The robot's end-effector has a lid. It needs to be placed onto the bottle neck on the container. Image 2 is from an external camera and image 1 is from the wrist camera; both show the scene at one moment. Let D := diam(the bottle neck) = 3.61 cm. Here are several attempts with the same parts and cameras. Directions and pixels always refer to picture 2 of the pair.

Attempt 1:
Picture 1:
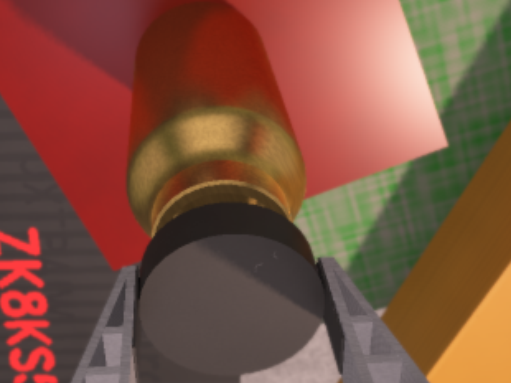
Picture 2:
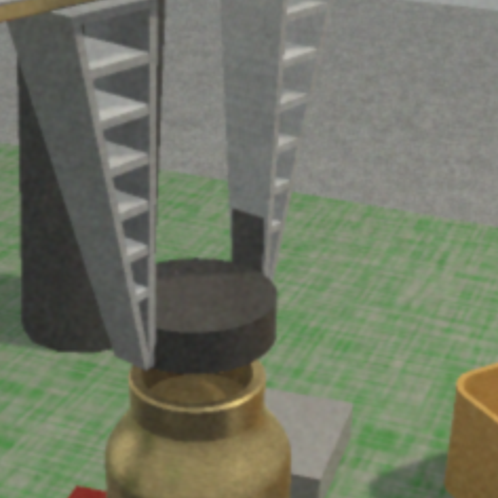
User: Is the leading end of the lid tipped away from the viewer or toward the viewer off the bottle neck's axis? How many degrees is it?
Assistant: 0°
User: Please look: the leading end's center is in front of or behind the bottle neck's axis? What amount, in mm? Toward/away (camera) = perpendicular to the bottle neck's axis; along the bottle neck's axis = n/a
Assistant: 0.0 mm
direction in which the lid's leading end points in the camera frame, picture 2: [-0.04, 0.85, 0.52]
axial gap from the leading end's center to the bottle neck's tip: 11.6 mm

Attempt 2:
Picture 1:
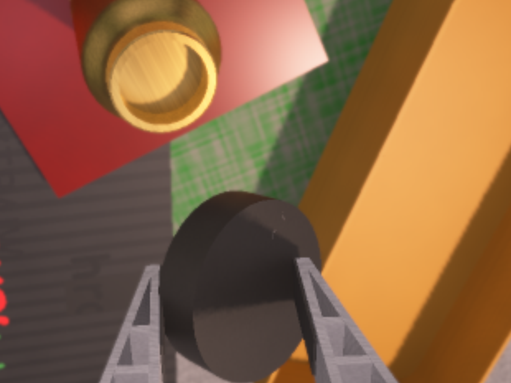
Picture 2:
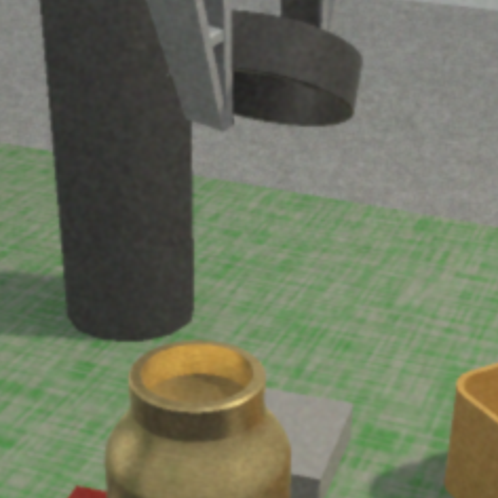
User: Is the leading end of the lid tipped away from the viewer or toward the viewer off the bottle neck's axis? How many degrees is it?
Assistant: toward, 32°
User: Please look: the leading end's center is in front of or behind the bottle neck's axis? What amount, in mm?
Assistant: in front, 12.2 mm
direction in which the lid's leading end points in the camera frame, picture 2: [-0.17, 0.98, -0.02]
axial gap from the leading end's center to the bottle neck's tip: 77.2 mm

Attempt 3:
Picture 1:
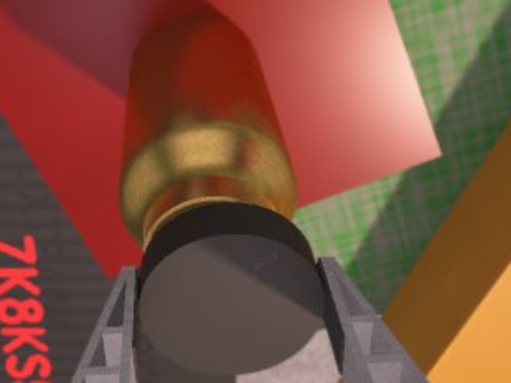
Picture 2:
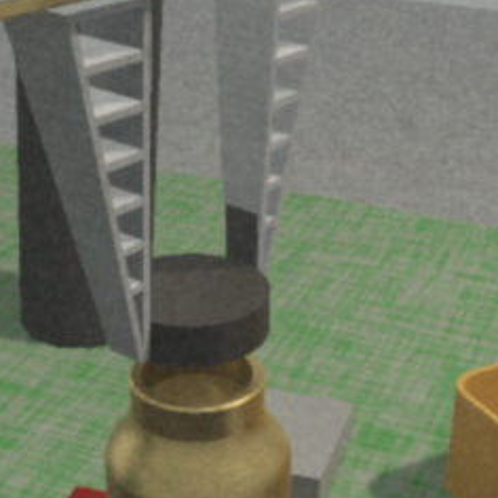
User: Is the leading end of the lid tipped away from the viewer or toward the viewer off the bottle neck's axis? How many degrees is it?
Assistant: 0°
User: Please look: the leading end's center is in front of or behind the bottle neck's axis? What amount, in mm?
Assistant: behind, 4.5 mm
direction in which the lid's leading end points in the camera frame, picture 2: [-0.04, 0.85, 0.52]
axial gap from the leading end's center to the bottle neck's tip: 10.9 mm
